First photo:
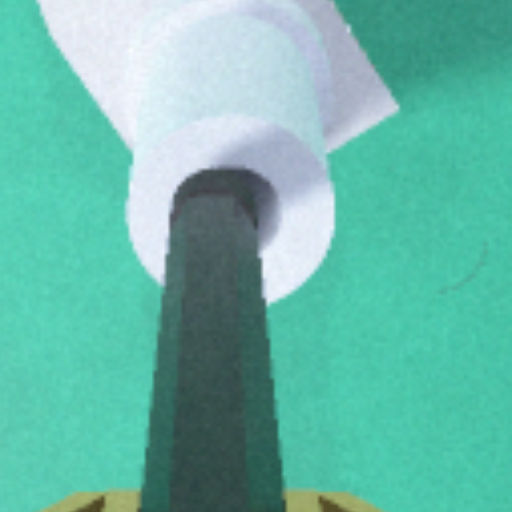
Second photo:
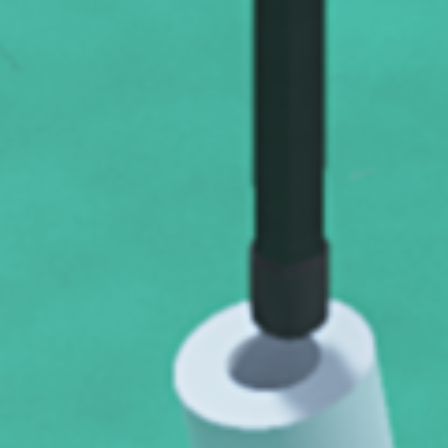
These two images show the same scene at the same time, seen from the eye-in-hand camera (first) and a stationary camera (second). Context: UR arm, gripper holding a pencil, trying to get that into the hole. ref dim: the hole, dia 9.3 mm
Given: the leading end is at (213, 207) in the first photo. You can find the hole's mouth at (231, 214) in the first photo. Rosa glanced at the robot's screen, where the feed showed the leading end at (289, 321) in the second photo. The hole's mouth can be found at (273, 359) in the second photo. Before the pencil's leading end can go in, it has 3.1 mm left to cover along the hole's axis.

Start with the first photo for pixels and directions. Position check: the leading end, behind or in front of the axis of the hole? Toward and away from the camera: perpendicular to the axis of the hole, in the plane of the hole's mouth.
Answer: in front
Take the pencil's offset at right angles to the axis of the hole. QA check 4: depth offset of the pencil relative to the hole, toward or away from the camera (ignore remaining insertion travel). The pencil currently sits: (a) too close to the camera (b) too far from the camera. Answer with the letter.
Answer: a
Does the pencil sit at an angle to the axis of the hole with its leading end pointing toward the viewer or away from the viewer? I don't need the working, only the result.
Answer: away
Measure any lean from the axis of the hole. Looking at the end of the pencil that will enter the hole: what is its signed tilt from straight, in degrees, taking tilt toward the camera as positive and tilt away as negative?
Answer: -9°
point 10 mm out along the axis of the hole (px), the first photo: (232, 258)
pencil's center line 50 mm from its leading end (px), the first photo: (212, 394)
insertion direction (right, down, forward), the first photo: [0.00, -0.24, 0.97]
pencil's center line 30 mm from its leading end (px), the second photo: (289, 62)
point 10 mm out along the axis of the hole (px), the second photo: (256, 278)
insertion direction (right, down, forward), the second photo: [0.22, 0.69, 0.69]
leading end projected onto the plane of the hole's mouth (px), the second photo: (294, 346)
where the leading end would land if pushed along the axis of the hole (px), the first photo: (213, 194)
